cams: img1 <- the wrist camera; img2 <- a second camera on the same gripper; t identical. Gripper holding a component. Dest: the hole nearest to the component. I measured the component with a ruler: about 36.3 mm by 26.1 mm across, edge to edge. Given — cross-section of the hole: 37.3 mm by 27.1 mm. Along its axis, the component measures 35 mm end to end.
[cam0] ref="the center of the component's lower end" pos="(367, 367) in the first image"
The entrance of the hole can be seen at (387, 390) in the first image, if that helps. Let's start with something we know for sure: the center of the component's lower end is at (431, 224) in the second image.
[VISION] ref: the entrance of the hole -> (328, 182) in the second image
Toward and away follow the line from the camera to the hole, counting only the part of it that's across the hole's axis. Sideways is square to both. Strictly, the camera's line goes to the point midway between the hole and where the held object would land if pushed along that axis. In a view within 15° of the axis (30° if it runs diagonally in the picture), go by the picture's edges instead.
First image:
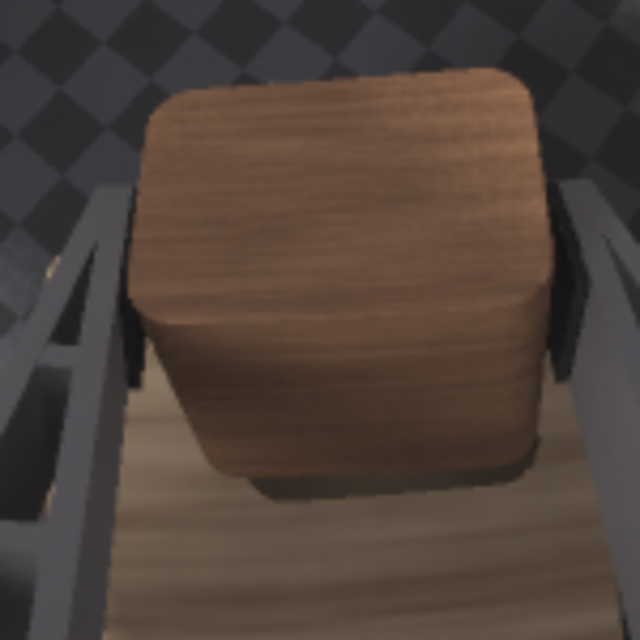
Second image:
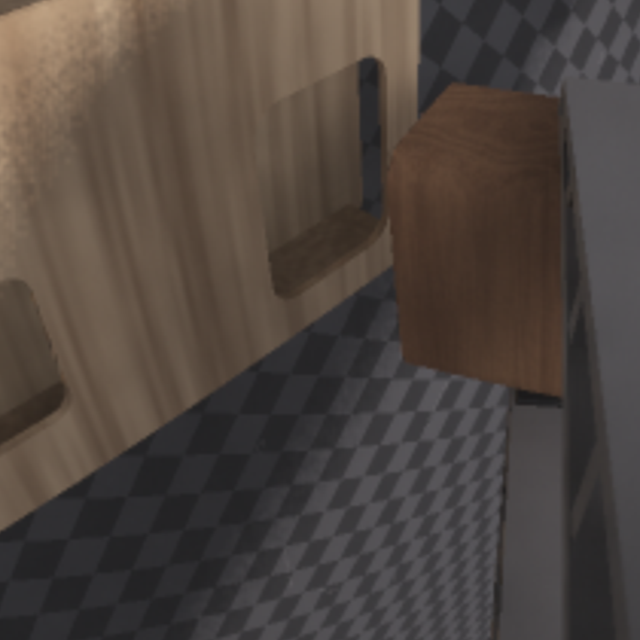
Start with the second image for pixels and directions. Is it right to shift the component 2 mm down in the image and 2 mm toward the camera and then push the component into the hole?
No. That move goes the wrong way. Tilt the component's rear end 17° down in the image and 10° toward the camera, pivoting on its leading end. Roll it 3° counterclockwise, as seen from its rear end. Shift the component 2 mm down in the image and 2 mm away from the camera. Then push it straight in.
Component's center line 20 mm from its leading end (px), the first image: (352, 275)
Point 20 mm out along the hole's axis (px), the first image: (394, 366)
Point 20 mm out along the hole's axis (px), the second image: (425, 237)
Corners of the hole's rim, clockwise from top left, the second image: (250, 114), (386, 47), (389, 233), (276, 310)
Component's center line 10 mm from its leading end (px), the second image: (498, 237)
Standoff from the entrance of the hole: 21 mm
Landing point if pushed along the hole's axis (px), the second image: (327, 166)
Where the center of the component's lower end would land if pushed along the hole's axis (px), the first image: (363, 392)
